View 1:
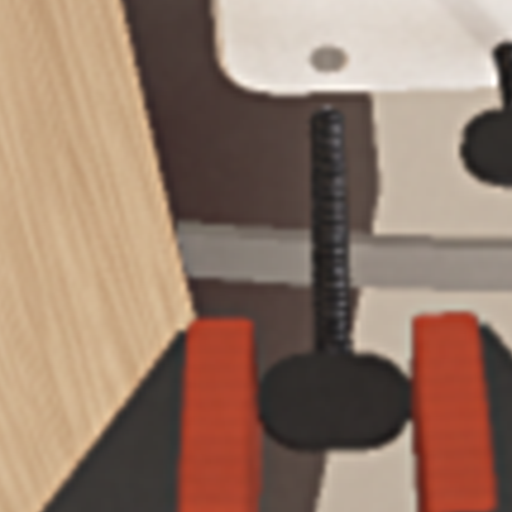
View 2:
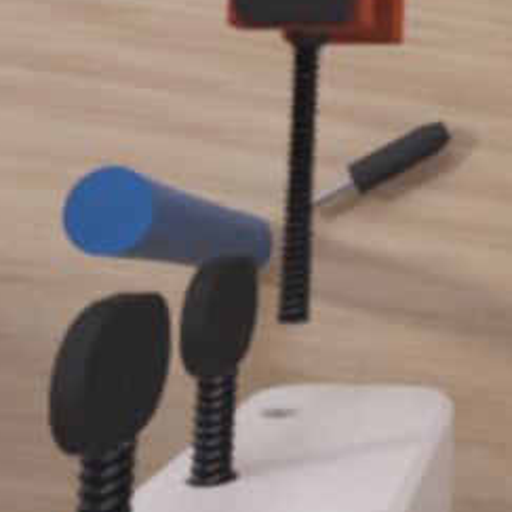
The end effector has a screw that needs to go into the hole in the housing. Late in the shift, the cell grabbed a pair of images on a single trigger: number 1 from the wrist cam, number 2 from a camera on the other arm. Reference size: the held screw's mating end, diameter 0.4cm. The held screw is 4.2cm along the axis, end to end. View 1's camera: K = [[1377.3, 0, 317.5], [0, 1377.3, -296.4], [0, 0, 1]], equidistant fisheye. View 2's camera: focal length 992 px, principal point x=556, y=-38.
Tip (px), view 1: x=327, y=117
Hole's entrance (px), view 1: x=327, y=60
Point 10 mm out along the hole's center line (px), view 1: x=329, y=123
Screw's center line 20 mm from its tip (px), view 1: x=330, y=260
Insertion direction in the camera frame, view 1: [-0.02, -0.51, 0.86]
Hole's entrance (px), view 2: x=281, y=411
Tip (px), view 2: x=293, y=321
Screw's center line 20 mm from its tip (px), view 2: x=301, y=146
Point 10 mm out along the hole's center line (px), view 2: x=286, y=320
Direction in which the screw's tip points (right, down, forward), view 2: [-0.01, 0.99, -0.16]
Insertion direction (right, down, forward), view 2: [-0.01, 0.99, -0.16]
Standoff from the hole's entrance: 10 mm
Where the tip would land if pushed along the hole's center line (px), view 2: x=288, y=411
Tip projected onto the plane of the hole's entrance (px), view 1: x=325, y=56
